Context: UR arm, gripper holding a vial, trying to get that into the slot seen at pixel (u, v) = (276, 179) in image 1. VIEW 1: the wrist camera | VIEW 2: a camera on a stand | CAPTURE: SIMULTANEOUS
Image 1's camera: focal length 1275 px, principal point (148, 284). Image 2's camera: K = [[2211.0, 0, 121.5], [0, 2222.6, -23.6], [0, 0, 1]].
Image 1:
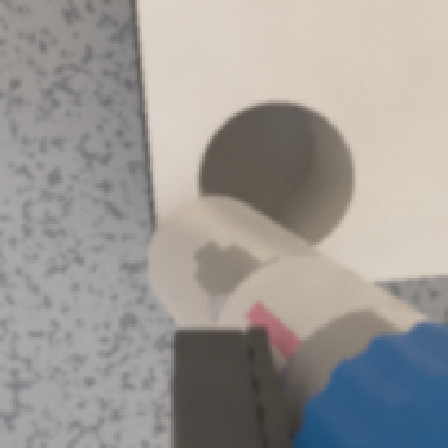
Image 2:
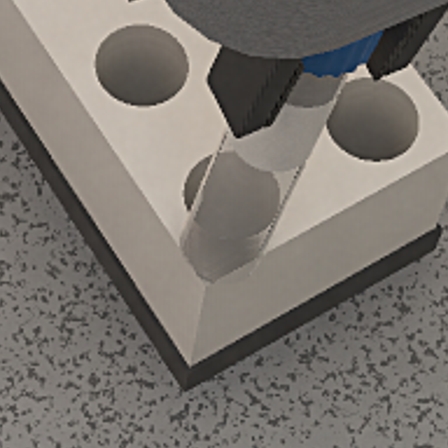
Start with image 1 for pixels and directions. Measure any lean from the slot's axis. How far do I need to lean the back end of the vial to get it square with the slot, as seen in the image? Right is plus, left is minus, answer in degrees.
-8°
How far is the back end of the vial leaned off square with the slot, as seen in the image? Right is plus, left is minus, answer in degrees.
8°
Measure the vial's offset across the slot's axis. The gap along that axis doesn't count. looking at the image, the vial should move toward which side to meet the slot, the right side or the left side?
the right side
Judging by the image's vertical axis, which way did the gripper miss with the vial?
Down
